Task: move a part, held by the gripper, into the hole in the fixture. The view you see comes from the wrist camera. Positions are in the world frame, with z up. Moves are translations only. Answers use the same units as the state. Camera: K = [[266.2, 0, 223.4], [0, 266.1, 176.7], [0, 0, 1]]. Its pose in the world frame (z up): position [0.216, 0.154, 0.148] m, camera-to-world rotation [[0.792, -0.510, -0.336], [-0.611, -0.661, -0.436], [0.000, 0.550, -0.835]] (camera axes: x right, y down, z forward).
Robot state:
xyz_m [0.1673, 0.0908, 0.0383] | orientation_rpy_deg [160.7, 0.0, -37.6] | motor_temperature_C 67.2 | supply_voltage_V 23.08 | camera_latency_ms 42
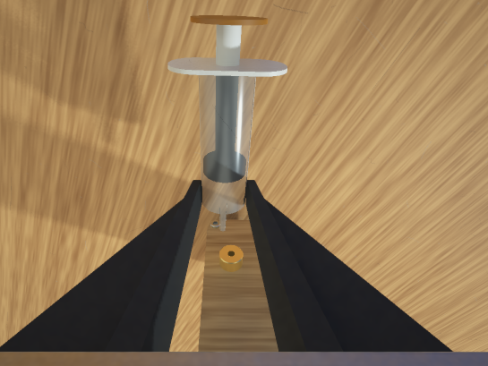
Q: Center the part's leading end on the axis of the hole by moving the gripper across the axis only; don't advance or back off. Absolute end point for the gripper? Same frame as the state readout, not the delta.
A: [0.1712, 0.0878, 0.0425]
